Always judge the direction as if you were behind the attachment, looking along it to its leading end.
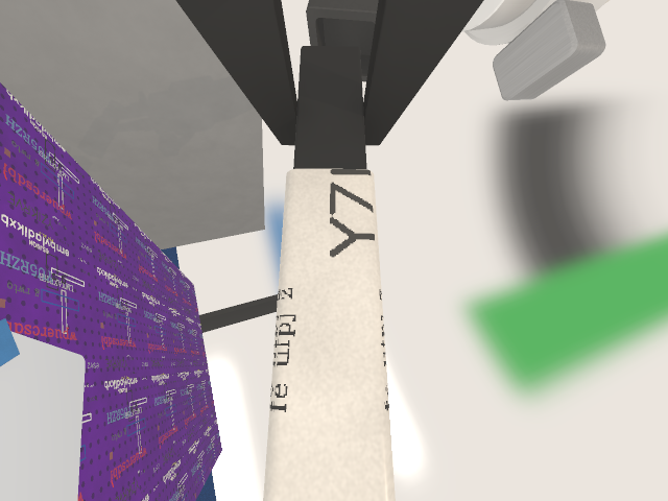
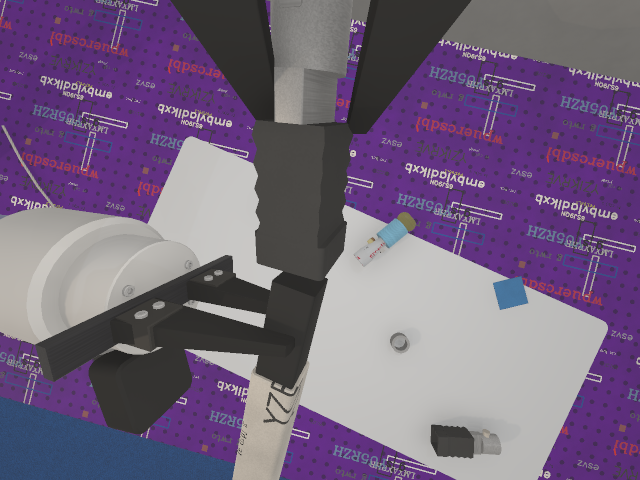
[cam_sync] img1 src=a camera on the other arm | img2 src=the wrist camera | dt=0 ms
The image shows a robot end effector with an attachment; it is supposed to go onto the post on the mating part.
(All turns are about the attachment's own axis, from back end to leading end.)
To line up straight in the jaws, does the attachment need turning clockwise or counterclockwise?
Counterclockwise

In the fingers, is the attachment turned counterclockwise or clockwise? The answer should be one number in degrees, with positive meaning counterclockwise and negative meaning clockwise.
-22.8

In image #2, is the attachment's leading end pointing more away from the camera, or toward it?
Away
